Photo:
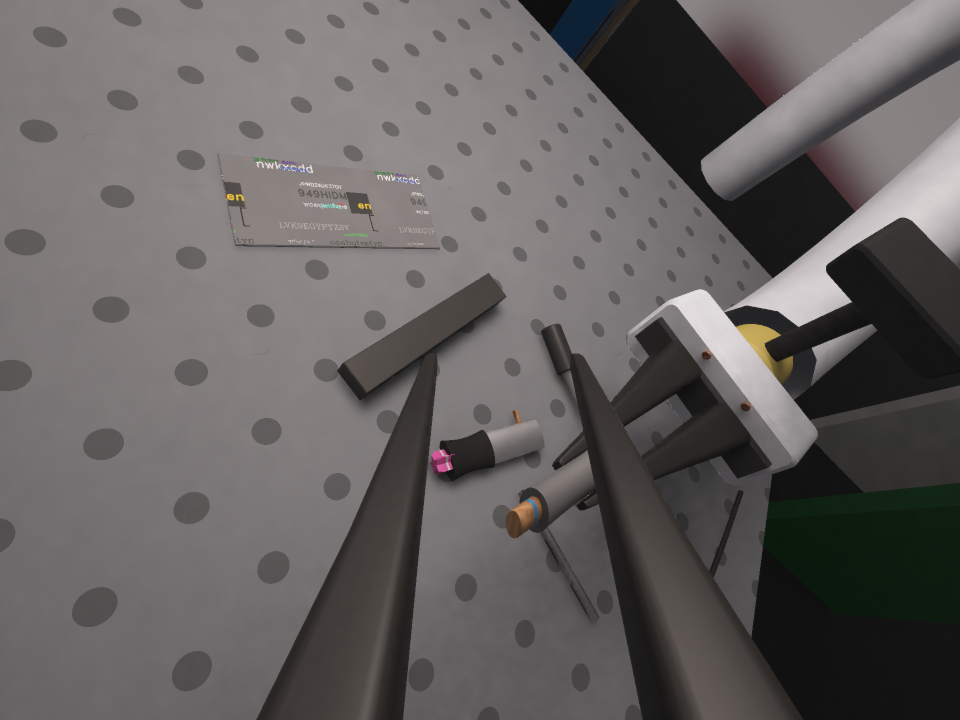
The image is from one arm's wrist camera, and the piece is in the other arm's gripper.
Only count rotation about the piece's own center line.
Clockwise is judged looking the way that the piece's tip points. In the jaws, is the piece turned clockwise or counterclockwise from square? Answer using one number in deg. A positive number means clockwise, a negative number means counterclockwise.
+31
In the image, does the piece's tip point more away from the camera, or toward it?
Toward
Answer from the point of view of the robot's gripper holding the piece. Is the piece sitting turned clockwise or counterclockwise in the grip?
Clockwise
